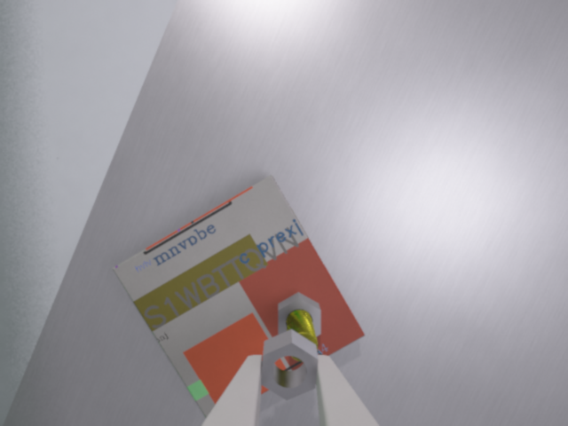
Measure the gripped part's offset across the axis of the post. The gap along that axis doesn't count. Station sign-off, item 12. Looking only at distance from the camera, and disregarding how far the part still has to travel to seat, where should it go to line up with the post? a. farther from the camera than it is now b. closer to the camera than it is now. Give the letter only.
b
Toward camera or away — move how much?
1 mm toward the camera.
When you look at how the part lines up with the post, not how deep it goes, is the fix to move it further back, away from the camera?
No
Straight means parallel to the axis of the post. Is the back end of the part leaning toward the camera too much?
No
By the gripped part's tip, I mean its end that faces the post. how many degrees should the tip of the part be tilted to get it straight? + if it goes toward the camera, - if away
-5.8°
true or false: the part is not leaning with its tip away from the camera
true
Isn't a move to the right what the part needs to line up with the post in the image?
Yes
